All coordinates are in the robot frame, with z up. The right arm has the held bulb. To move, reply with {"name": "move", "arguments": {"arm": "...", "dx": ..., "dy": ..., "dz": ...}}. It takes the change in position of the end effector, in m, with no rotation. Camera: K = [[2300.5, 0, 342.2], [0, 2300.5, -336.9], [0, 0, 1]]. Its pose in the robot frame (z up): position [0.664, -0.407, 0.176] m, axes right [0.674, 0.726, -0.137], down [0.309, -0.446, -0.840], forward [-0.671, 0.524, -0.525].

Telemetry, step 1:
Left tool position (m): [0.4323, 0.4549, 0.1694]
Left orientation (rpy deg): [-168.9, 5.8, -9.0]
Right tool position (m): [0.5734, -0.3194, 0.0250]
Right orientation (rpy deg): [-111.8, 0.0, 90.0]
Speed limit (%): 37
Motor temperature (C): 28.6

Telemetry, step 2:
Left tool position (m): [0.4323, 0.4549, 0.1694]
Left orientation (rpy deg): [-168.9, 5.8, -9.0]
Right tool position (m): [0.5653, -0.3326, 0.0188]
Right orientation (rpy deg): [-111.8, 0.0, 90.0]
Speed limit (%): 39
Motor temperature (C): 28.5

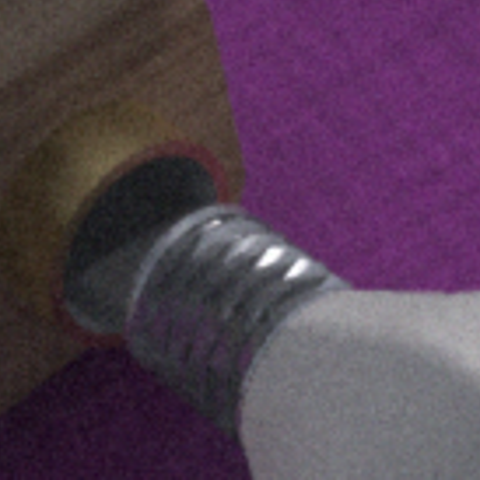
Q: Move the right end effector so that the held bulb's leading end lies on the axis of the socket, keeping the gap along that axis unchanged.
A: {"name": "move", "arguments": {"arm": "right", "dx": 0.0000, "dy": 0.0000, "dz": 0.0002}}
